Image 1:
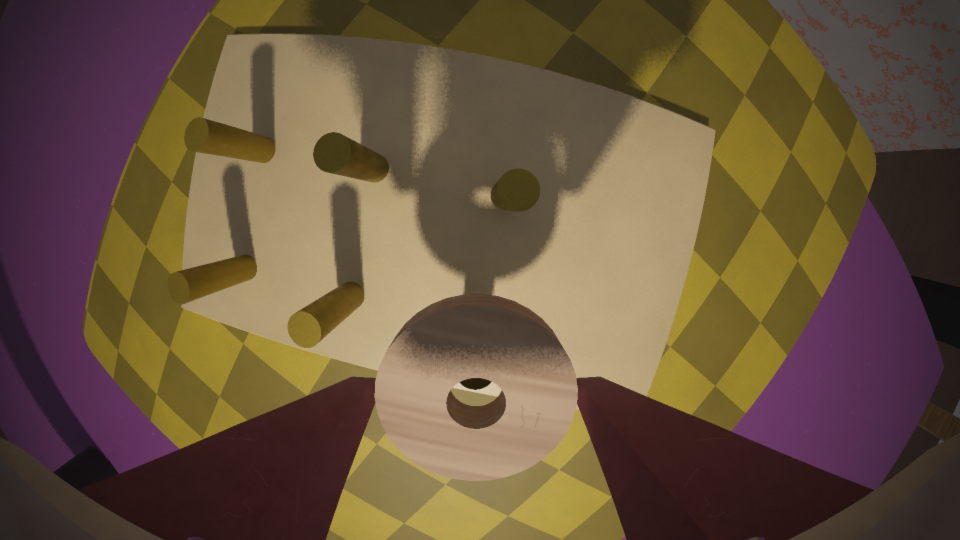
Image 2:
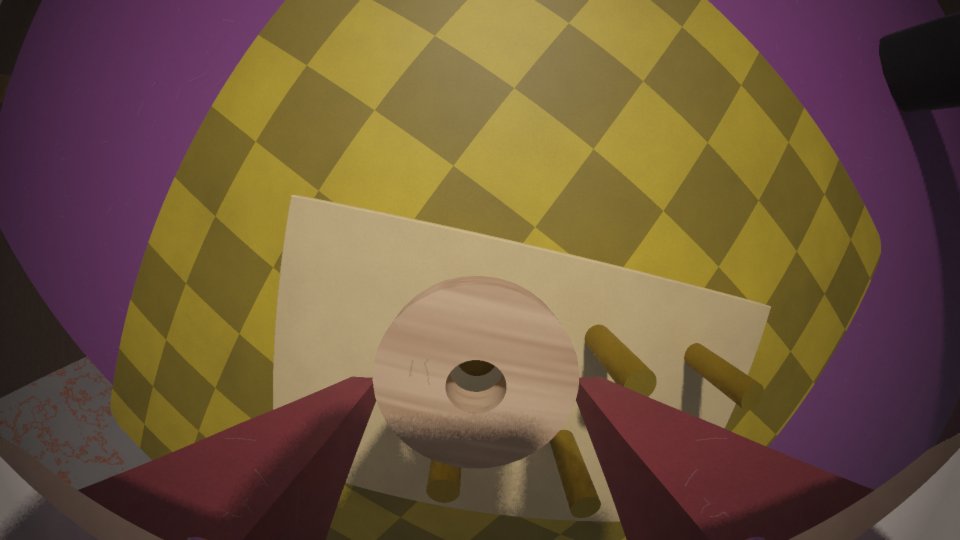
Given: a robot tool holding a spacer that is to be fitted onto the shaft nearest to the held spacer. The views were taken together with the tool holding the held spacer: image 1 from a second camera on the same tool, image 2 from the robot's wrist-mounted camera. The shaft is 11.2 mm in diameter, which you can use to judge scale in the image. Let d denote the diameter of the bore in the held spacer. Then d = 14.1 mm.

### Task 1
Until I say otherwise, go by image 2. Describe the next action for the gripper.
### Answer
It's lined up and straight, so slide it straight on.
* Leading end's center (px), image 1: [476, 383]
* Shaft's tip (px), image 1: [475, 372]
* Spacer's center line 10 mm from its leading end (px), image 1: [476, 401]
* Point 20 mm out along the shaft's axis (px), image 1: [475, 407]
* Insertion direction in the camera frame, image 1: [0.00, -0.15, 0.99]
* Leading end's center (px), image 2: [476, 367]
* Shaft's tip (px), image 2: [476, 357]
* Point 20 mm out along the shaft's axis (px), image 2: [477, 391]
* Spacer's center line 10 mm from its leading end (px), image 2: [476, 385]
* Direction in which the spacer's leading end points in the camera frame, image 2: [0.00, -0.15, 0.99]
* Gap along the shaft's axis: 7 mm
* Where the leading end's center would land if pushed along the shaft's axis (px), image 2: [476, 357]
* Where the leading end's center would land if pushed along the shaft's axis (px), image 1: [476, 372]
